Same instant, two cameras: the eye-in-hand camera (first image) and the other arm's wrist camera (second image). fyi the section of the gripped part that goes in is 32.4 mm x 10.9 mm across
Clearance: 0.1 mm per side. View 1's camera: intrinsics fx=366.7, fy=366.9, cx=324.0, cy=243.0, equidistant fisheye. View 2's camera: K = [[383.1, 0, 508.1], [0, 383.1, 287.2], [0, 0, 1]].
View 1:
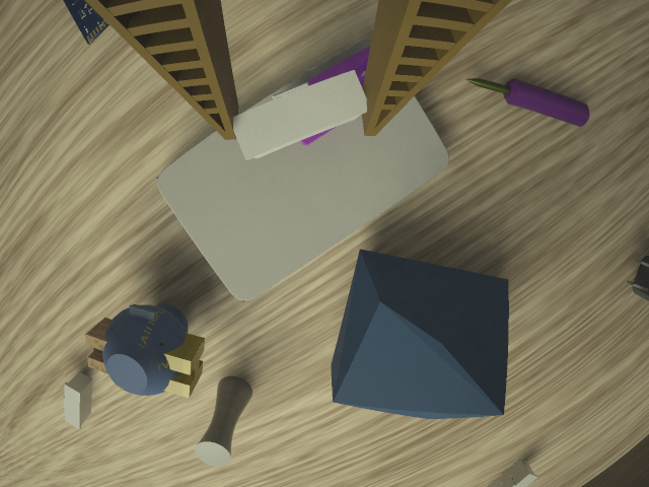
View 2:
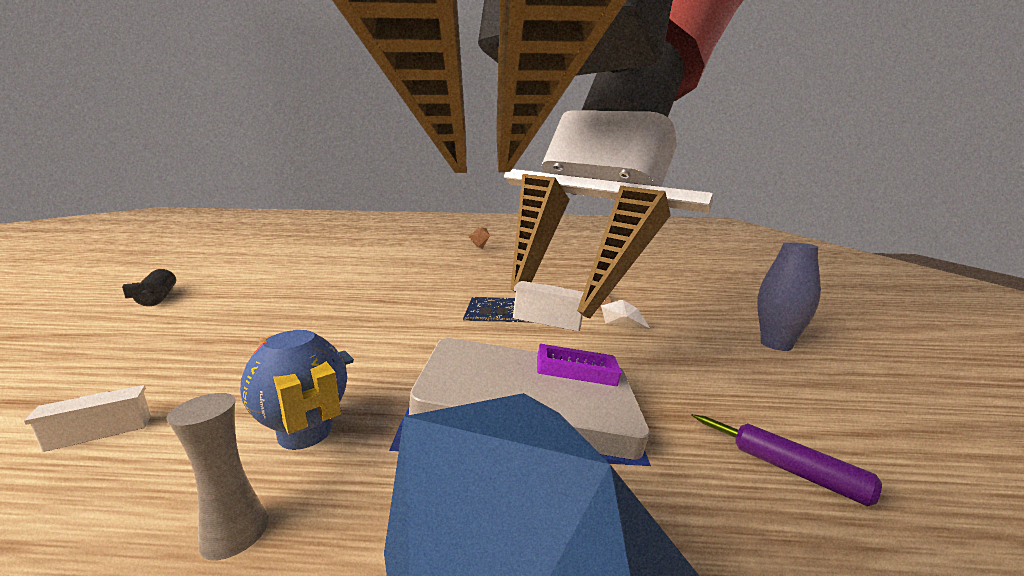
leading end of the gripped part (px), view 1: (299, 121)
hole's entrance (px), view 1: (339, 92)
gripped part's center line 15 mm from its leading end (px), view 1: (300, 113)
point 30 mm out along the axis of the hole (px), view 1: (356, 68)
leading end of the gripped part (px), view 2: (547, 321)
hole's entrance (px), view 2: (578, 357)
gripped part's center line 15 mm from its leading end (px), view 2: (551, 291)
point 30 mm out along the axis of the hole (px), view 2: (591, 302)
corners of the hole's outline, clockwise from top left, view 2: (546, 347), (608, 357), (612, 368), (547, 357)
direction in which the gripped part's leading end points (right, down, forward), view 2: [-0.10, 0.95, 0.31]
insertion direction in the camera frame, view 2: [-0.14, 0.94, 0.30]
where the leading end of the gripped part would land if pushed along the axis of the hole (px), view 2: (540, 354)
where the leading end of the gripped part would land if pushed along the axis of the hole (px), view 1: (297, 129)

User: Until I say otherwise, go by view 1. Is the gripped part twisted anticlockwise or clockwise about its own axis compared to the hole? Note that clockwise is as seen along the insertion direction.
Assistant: clockwise

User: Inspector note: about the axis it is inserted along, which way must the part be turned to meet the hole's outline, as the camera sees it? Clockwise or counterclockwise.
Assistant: counterclockwise

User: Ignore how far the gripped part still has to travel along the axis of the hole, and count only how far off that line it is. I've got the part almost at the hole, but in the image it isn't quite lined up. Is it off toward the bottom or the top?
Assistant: bottom

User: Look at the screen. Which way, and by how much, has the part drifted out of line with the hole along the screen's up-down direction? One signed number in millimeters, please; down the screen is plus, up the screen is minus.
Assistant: +13.3 mm

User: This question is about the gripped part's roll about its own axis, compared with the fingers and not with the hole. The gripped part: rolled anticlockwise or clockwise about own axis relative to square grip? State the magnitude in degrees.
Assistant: anticlockwise, 21°

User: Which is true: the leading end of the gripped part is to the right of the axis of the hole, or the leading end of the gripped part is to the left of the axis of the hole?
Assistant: left

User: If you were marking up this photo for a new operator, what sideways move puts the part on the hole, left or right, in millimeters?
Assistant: Right, 14.5 mm

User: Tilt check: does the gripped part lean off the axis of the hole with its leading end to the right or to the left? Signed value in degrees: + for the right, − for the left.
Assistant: +2

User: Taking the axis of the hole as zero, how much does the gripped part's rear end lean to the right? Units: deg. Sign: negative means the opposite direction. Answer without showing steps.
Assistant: -2

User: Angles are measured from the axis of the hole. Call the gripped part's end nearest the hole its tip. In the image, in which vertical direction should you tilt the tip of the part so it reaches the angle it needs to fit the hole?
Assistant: Down
